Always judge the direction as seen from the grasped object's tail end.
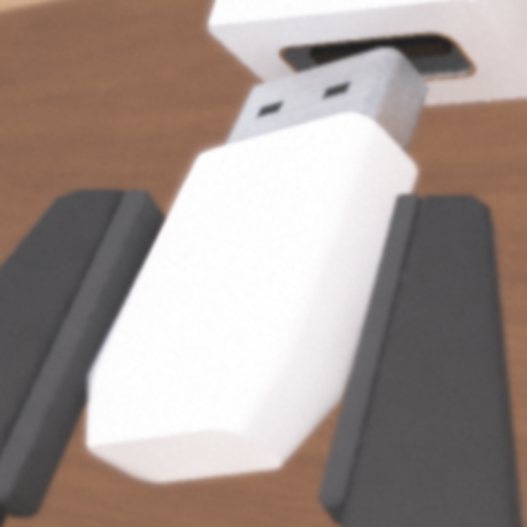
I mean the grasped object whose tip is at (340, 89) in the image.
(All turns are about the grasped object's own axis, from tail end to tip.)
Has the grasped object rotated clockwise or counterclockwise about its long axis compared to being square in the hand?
counterclockwise

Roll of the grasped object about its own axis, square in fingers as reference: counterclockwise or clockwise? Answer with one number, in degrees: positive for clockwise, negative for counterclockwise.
-24
